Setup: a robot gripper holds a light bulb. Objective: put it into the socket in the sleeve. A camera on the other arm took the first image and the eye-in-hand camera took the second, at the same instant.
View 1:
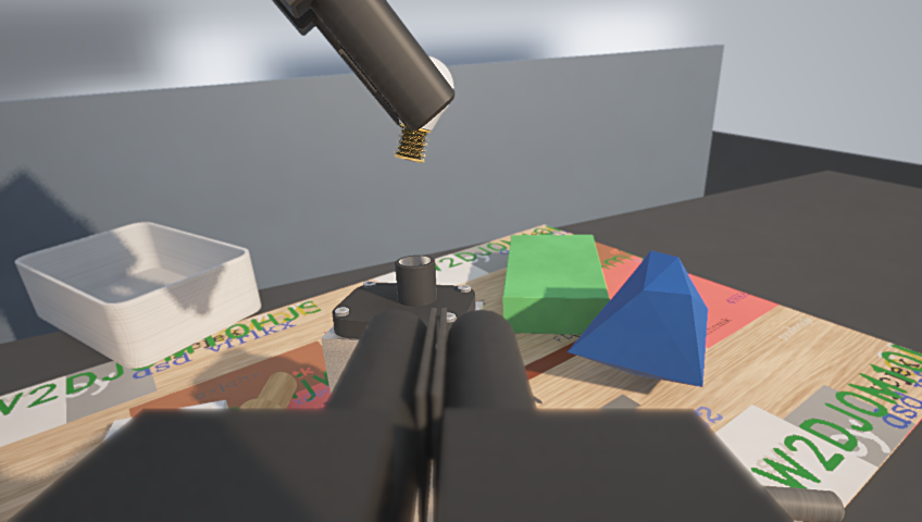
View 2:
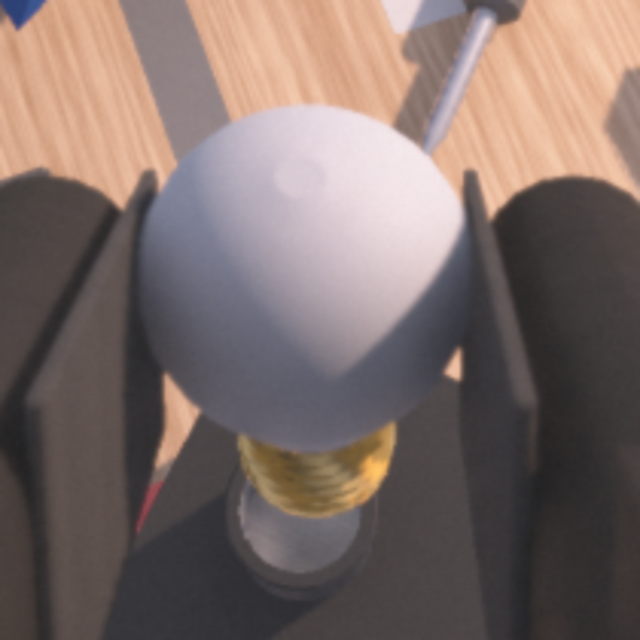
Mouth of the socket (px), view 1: (415, 260)
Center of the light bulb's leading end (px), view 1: (408, 159)
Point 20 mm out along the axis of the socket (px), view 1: (411, 211)
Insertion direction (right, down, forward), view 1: [0.04, 0.95, 0.32]
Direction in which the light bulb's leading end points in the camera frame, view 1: [-0.23, 0.94, 0.24]
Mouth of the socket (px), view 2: (300, 507)
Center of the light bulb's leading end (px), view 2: (317, 447)
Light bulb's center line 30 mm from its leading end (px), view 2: (304, 233)
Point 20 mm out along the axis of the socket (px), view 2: (294, 480)
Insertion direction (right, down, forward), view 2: [-0.01, 0.41, 0.91]
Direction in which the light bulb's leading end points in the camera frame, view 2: [0.00, 0.64, 0.77]
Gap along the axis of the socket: 40 mm
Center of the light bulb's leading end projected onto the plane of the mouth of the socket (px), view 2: (323, 509)
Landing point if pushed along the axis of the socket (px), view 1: (415, 262)
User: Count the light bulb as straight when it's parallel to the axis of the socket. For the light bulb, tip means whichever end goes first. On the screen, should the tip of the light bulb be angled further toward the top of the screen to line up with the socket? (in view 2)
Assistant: Yes
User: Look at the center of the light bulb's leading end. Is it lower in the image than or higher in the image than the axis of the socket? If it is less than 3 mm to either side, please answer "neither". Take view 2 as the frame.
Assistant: neither
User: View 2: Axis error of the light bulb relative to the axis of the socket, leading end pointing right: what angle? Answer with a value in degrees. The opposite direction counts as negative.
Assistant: 1
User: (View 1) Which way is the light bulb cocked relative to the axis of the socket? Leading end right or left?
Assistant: Left
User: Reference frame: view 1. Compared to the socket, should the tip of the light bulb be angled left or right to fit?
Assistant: Right.
